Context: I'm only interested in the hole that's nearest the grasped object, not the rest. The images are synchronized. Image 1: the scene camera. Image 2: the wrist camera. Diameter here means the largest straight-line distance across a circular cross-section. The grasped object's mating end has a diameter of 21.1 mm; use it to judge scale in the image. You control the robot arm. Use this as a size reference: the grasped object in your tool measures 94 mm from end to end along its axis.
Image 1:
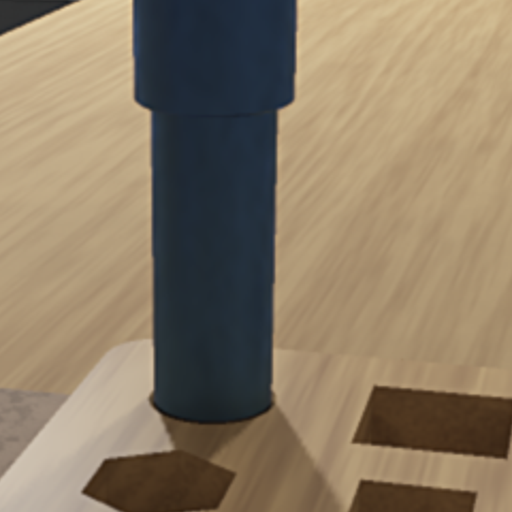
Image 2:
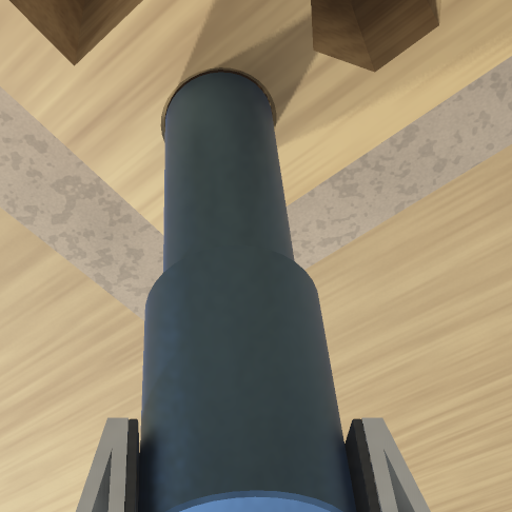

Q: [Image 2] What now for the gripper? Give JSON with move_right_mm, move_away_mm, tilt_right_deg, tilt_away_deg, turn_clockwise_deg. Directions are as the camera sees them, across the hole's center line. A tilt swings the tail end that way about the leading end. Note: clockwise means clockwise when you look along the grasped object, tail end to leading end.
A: {"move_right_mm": 0.0, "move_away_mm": 0.1, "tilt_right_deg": 0, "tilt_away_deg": 0, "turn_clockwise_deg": 0}
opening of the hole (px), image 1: (212, 398)
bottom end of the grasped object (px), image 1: (212, 397)
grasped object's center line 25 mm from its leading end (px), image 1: (213, 263)
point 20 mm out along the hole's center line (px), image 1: (212, 291)
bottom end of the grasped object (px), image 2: (218, 124)
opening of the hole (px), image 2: (218, 124)
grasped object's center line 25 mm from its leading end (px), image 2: (223, 201)
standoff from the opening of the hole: 0.2 mm
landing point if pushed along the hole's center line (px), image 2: (218, 124)
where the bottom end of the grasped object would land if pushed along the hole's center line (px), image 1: (212, 398)
